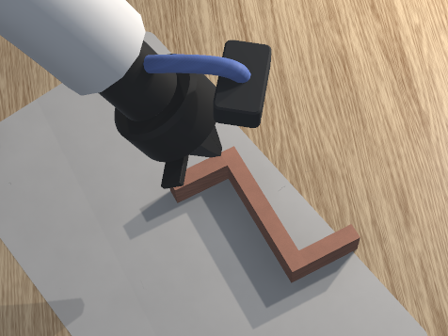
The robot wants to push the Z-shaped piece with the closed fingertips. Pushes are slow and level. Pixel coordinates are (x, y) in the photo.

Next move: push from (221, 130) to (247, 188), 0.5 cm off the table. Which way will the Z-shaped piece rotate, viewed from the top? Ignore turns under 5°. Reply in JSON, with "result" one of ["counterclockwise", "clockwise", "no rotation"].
{"result": "no rotation"}
